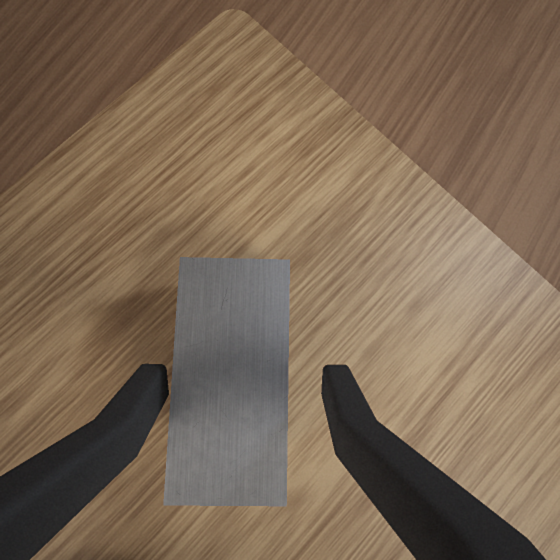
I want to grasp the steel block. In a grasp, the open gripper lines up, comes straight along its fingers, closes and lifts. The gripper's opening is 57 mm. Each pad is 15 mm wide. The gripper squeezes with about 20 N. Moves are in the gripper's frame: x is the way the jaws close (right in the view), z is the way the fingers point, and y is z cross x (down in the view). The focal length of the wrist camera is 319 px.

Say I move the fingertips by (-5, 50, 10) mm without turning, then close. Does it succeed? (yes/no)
no

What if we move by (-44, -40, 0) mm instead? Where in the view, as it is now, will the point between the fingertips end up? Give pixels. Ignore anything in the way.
(110, 276)

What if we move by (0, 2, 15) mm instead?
(248, 363)

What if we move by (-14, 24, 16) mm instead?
(216, 406)

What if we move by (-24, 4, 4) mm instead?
(184, 385)

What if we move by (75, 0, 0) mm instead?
(445, 382)

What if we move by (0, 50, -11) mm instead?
(244, 511)
